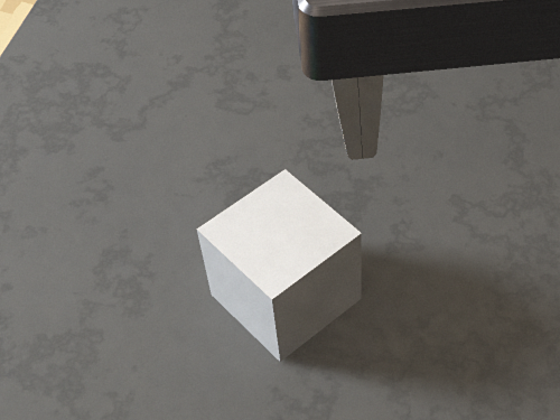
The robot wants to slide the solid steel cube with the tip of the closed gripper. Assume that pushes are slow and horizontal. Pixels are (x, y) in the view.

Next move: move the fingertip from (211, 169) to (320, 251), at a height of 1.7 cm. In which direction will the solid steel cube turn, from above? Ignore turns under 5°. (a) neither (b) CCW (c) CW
c
